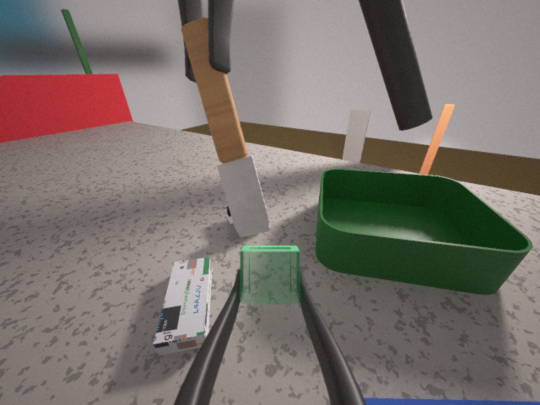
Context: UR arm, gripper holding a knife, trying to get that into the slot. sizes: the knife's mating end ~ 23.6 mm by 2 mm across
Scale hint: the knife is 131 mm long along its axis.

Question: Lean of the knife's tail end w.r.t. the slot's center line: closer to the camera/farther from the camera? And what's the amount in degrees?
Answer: 6° closer
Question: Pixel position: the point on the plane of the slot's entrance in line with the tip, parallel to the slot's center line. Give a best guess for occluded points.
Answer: (254, 248)
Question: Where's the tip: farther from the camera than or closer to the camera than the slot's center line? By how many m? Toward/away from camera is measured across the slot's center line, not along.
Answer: Hard to tell from this view: somewhere between 0.010 m closer and 0.002 m farther. I'd look again from closer, or from another side.
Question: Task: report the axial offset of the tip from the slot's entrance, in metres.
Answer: 0.010
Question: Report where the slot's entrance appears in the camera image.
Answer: (269, 248)
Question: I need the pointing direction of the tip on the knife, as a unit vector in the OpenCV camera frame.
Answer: [0.25, 0.96, 0.13]
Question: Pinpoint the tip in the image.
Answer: (254, 234)
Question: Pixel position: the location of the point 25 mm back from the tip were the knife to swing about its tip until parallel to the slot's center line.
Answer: (254, 196)
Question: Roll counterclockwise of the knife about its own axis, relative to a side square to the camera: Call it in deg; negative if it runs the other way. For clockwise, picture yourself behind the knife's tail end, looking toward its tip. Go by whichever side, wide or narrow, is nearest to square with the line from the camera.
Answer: -14
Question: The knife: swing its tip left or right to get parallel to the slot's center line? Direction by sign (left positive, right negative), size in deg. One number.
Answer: 15
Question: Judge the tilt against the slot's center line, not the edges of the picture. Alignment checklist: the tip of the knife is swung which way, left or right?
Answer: right
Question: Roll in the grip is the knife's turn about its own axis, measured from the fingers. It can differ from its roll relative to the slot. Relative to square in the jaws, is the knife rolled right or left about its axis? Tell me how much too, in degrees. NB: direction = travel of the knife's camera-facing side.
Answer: 32° right
